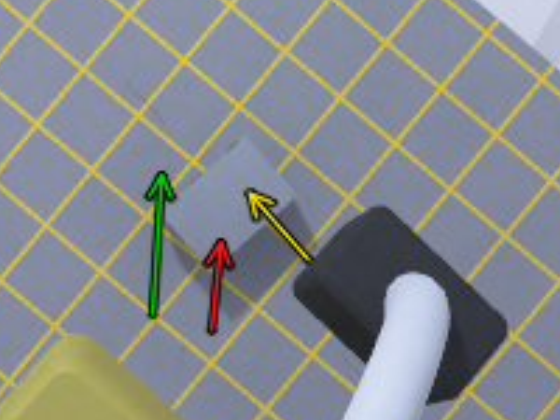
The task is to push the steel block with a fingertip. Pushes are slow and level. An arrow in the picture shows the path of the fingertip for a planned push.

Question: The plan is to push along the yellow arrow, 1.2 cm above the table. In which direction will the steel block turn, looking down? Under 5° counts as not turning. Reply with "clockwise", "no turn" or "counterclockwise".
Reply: counterclockwise
